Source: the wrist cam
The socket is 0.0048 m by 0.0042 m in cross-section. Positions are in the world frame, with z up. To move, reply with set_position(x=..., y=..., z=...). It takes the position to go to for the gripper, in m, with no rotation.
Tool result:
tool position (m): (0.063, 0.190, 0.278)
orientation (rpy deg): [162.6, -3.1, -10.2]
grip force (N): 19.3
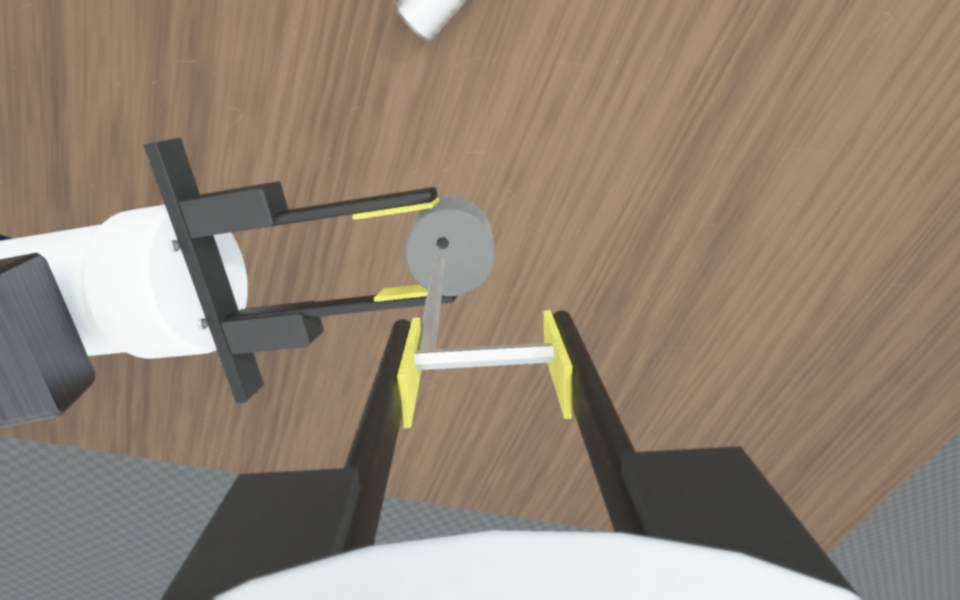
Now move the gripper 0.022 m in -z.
set_position(x=0.063, y=0.190, z=0.256)
